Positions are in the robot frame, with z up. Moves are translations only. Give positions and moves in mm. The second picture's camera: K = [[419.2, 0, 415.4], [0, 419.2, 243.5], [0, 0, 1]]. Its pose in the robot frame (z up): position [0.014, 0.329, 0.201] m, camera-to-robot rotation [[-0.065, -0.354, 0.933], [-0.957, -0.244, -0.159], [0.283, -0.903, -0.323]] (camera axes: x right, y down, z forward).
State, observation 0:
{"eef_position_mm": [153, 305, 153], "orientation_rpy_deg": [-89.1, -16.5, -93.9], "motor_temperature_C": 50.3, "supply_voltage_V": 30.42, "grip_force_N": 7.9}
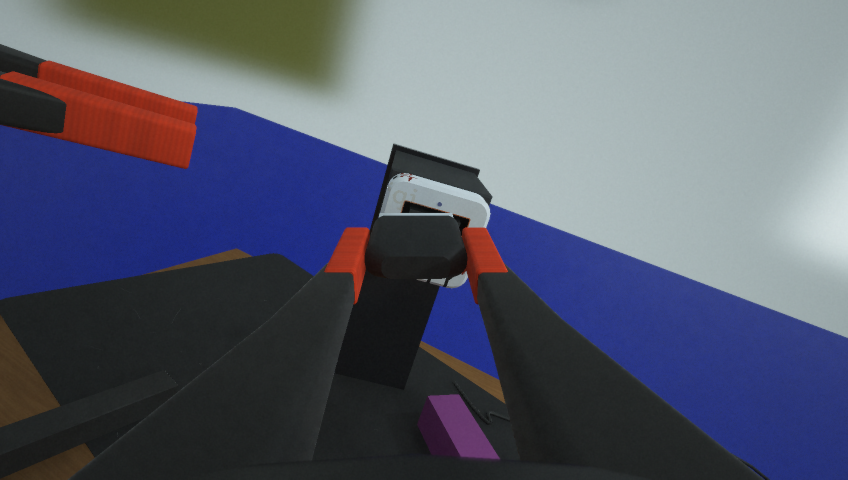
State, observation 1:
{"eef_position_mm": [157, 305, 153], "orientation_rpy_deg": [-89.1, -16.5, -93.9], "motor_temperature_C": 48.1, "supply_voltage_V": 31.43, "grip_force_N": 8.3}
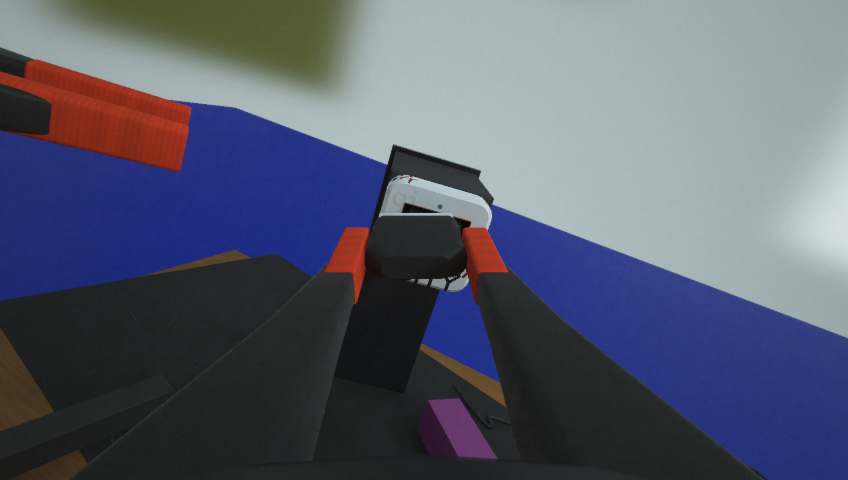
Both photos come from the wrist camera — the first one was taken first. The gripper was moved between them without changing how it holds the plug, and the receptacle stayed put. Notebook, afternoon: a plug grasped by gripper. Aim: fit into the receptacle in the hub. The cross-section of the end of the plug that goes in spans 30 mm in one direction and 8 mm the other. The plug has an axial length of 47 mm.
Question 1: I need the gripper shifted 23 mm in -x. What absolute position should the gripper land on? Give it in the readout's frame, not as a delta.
[134, 305, 153]
